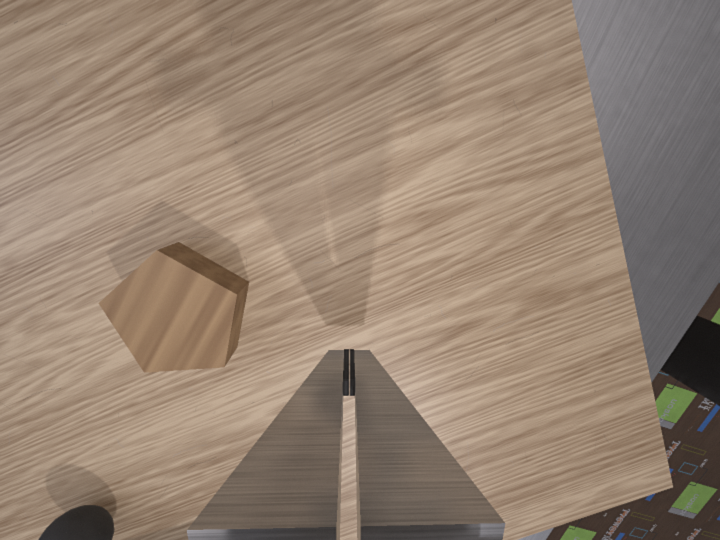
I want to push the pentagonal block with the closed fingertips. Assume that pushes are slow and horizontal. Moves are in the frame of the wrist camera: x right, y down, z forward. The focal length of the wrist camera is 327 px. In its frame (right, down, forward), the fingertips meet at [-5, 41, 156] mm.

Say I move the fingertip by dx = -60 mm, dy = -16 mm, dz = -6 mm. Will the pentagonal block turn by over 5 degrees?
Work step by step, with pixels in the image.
The push goes from [349, 355] to [217, 324].
In the image, it goes mostly left.
The center of mass is at [182, 311]. Projected to the push's height, it's at [178, 315].
The push's line passes through the center of mass.
Pushing left, through the center of mass, slides it with almost no turn.
Answer: No.
